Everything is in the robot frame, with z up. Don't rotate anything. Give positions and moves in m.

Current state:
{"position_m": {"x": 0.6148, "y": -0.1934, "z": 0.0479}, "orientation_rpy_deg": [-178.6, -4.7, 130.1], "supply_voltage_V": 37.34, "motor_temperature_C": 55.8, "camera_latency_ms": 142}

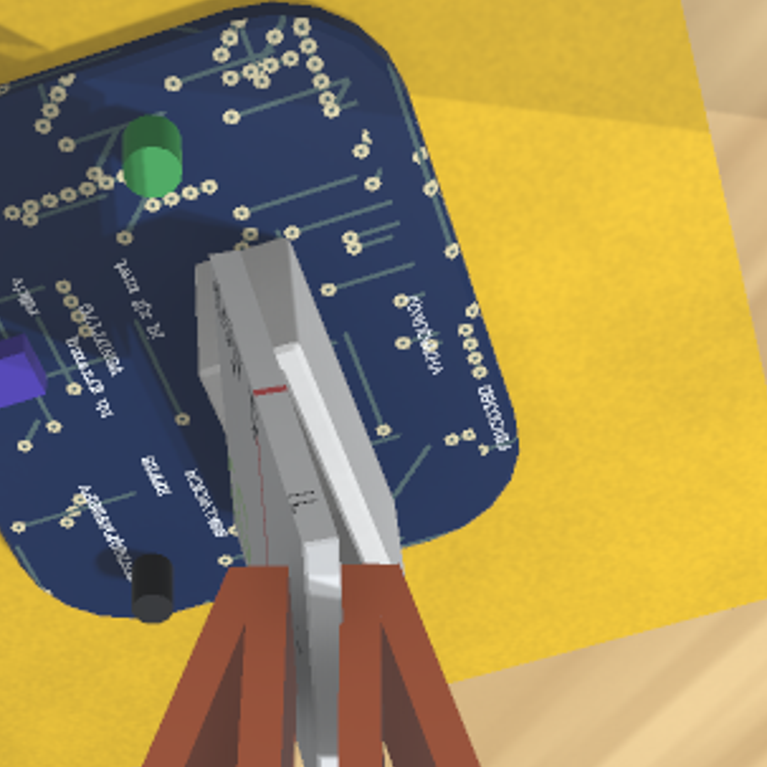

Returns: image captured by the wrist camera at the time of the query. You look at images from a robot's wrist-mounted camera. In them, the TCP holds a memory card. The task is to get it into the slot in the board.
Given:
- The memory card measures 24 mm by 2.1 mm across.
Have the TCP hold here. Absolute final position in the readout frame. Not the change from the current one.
{"x": 0.6148, "y": -0.1934, "z": 0.0479}
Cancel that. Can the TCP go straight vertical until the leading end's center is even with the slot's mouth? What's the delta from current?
{"x": 0.0000, "y": 0.0000, "z": -0.0021}
